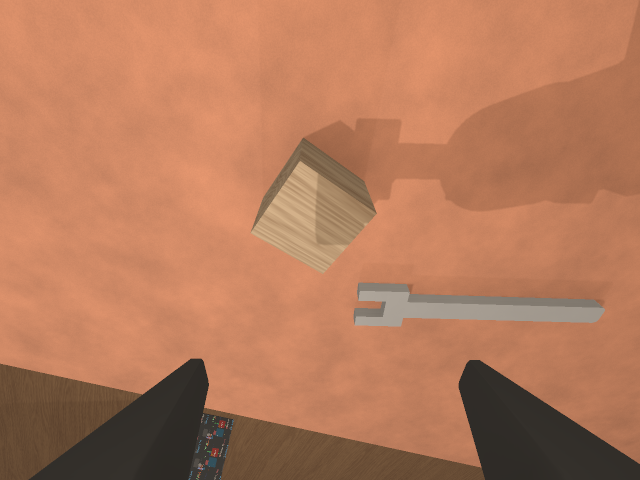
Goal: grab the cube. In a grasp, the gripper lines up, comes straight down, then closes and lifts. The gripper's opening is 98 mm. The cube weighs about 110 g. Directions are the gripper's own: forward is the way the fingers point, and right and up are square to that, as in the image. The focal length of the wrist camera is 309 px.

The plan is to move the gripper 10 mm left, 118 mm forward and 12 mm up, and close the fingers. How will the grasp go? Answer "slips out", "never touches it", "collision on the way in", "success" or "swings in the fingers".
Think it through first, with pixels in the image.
Open fingertips: (240, 208) and (382, 210)
Their height above the table: 35 mm
Way in: clear.
The fingers overlap it by 22 mm from their tips.
Width at the pads: 78 mm
Once gripped, the pads press on it head-on.
Weight: about 110 g
Center of mass: (312, 204), 2 mm horizontally from the middle of where it's gripped
The pads can hold that.
Answer: success
